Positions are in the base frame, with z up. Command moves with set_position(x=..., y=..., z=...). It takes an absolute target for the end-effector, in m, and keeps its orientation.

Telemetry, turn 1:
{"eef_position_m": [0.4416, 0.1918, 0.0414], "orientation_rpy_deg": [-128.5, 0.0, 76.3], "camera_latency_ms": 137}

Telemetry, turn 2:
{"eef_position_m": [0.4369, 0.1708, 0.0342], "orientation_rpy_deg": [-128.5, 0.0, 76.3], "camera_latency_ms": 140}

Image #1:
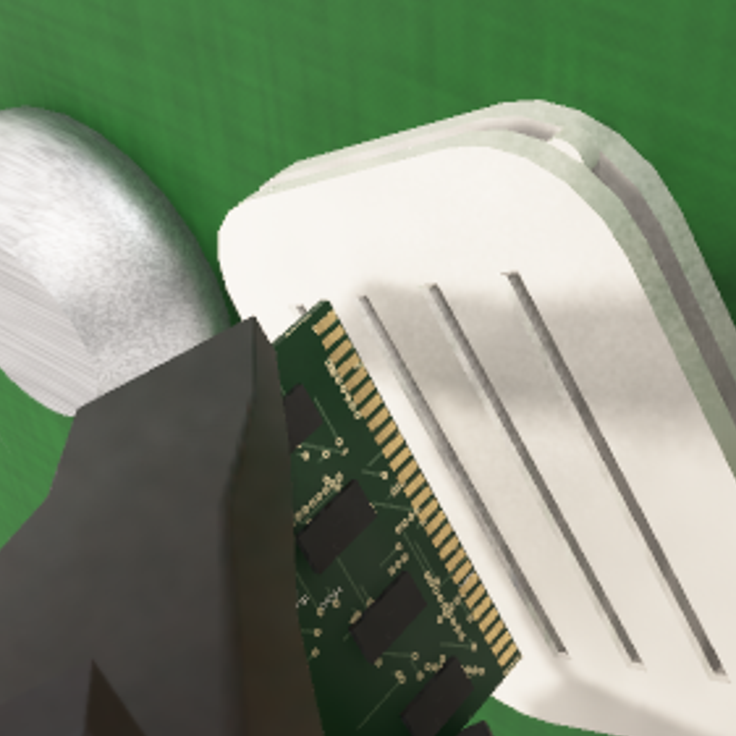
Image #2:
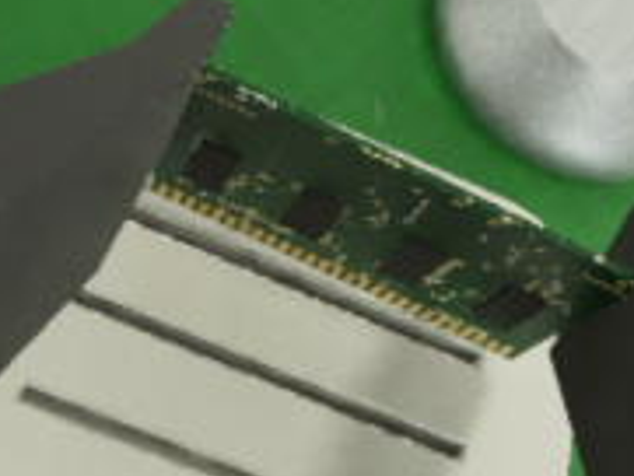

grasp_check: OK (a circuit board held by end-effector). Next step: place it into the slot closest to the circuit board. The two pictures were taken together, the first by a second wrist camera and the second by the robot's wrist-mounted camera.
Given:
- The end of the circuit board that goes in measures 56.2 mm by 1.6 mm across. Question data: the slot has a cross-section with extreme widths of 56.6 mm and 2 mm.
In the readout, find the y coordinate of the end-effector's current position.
0.1708 m
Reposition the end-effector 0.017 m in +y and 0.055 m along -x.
set_position(x=0.3819, y=0.1878, z=0.0342)
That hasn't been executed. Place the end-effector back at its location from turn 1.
set_position(x=0.4416, y=0.1918, z=0.0414)
